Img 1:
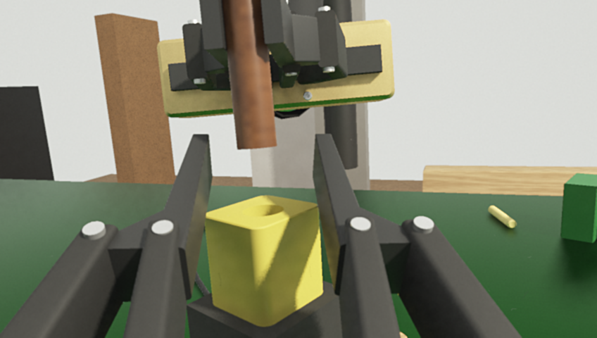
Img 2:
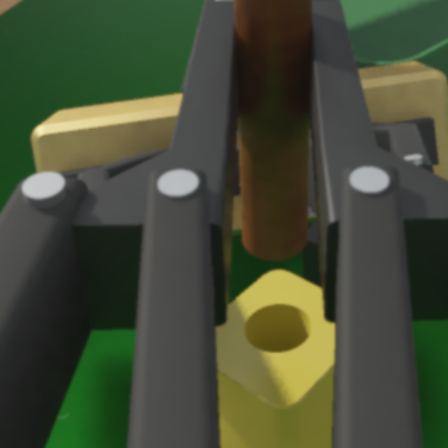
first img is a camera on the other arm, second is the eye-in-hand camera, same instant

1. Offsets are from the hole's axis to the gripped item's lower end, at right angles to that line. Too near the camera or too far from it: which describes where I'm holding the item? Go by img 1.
Too near the camera.
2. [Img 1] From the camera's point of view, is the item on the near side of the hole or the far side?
The near side.
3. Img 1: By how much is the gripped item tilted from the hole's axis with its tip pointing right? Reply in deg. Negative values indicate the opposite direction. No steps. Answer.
1
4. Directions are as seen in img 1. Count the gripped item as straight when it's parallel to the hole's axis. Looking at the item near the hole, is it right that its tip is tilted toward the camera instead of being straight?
Yes
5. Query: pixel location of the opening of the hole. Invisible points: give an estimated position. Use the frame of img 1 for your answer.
[263, 210]
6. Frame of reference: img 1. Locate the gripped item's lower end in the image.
[257, 147]
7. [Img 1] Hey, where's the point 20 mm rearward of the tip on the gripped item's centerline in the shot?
[250, 81]
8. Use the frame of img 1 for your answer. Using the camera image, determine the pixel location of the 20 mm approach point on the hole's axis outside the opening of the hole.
[258, 148]
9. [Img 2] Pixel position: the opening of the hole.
[278, 327]
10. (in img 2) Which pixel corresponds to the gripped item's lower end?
[275, 237]
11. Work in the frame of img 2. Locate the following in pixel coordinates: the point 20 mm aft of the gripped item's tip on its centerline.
[274, 153]
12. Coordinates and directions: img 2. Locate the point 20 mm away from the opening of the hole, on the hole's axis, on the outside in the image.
[274, 247]
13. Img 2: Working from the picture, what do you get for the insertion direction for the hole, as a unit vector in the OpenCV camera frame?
[0.00, 0.88, 0.47]
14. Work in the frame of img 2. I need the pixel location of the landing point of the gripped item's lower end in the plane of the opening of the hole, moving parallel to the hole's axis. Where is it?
[278, 318]
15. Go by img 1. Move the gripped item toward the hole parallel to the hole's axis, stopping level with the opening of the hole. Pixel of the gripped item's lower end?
[262, 212]
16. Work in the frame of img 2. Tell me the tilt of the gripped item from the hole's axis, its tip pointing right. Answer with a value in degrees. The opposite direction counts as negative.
-2
